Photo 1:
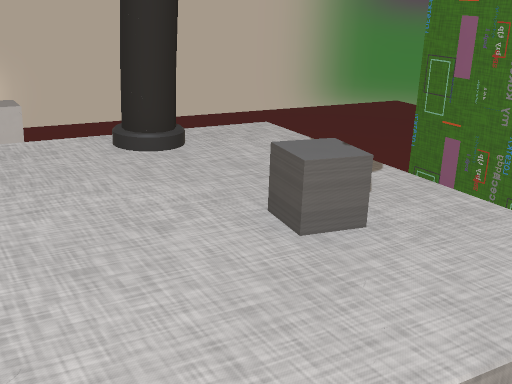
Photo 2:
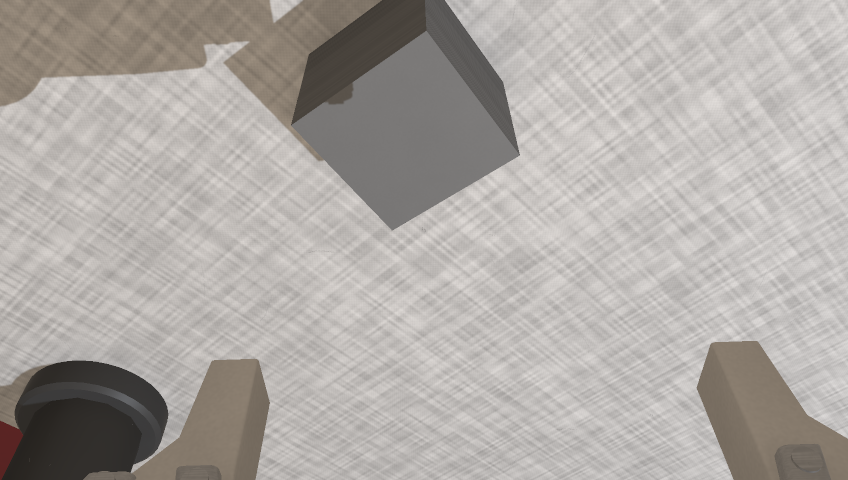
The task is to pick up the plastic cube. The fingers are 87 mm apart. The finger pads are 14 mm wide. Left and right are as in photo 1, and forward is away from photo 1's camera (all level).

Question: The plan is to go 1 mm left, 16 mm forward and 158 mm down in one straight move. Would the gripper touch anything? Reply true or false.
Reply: false
